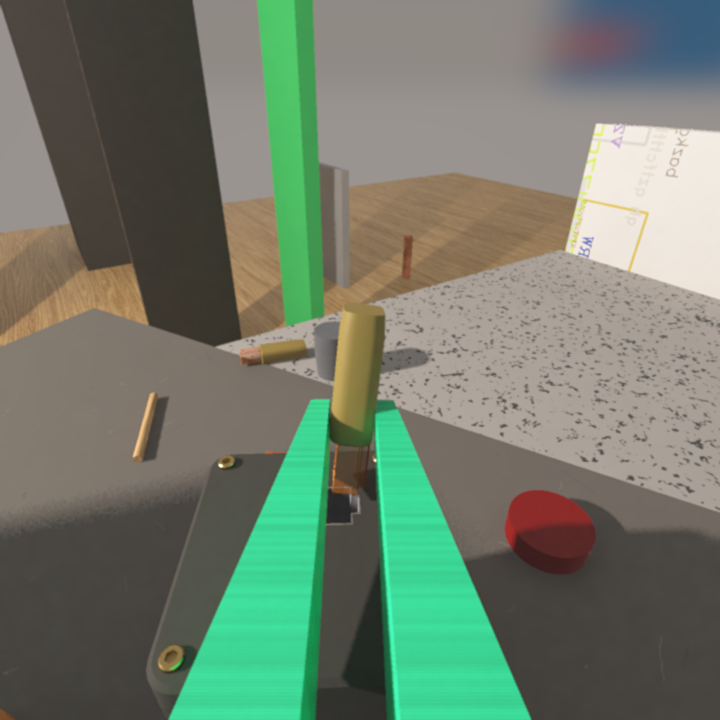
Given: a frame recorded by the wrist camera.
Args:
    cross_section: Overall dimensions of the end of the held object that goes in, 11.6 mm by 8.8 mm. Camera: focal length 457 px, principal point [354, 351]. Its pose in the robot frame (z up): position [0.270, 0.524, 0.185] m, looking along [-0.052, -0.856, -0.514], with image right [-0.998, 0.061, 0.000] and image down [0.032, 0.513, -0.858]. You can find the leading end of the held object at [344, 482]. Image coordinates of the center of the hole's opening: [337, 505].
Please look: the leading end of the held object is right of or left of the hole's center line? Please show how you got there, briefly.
Leading end at [344, 482], hole at [337, 505]
Gap along the axis ≈ 3.9 mm
Pushed straight in, it lands at [345, 491]
Its miss has a component of 7.7 px right
Scale that way ≈ 3.59 px/mm
Offset = 7.7 / 3.59 = 2.1 mm
Answer: Right
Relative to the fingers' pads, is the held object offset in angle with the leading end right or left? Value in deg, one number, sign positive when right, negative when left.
-6
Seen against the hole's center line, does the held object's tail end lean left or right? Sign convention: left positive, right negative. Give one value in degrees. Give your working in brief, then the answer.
Leading end at [344, 482]
30 mm back along its center line: [356, 381]
If it were straight, that would be at [343, 395]
The difference has a component of 13.6 px right
At about 3.95 px/mm, that's 13.6 / 3.95 = 3.4 mm
Its tail end leans asin(3.4 / 30) = 7° that way, so its leading end points left
Answer: -7
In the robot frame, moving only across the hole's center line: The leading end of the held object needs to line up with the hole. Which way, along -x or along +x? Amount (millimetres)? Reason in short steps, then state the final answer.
Move right ≈ -2.2 mm, along [-1.00, 0.02, 0.00]
Move farther from the camera ≈ -4.6 mm, along [-0.02, -1.00, 0.00]
x: -2.2 × -1.0 + -4.6 × -0.02 = 2.3 mm
Answer: +x, 2.3 mm
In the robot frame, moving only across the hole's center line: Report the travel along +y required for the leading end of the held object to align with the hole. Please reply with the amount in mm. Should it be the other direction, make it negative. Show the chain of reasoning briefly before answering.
Move right ≈ -2.2 mm, along [-1.00, 0.02, 0.00]
Move farther from the camera ≈ -4.6 mm, along [-0.02, -1.00, 0.00]
y: -2.2 × 0.02 + -4.6 × -1.0 = 4.6 mm
Answer: 4.6
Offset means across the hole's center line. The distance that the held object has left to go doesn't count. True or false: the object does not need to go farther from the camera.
True
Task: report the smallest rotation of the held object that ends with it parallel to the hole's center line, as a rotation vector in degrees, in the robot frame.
[-14, 7, 0]
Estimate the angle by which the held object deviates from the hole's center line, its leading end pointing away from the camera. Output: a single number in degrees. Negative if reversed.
-14
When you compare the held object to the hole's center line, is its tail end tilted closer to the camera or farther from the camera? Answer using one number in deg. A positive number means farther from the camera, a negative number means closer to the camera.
14
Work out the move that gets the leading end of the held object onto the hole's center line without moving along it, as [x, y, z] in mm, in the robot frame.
[2.2, 4.5, 0.0]
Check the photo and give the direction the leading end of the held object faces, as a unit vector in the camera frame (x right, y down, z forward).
[-0.10, 0.96, 0.28]
